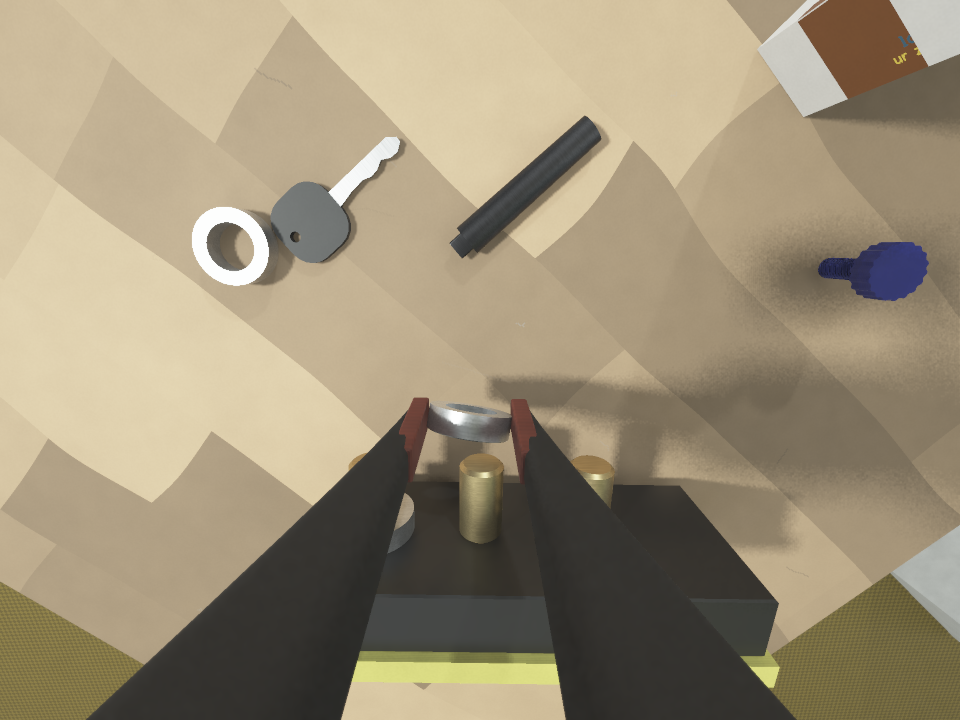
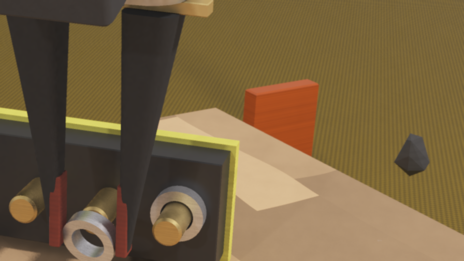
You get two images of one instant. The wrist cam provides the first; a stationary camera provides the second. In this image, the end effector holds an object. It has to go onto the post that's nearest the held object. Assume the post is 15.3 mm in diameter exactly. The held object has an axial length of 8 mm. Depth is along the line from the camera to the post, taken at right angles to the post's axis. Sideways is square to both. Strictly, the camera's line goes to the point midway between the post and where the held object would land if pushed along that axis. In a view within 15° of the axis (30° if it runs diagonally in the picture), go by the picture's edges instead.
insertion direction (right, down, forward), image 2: [0.20, -0.33, 0.92]

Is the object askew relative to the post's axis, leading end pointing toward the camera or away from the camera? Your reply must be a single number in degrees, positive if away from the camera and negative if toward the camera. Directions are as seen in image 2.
-18

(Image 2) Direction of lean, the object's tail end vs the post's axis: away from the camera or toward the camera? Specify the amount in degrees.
away, 18°
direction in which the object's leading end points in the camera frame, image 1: [-0.17, 0.99, 0.00]
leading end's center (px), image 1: [467, 432]
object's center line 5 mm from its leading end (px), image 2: [90, 239]
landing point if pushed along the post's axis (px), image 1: [467, 461]
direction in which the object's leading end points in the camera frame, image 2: [0.36, -0.54, 0.76]
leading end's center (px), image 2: [95, 232]
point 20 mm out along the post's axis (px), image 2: [79, 238]
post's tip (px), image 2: [93, 221]
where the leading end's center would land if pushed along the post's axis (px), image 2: [102, 223]
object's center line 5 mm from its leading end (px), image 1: [470, 417]
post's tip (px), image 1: [481, 462]

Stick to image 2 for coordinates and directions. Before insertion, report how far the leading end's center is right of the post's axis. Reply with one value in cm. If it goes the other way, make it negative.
+0.44

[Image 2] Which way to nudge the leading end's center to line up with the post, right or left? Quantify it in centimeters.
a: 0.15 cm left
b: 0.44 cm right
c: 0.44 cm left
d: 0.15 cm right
c
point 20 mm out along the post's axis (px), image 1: [483, 408]
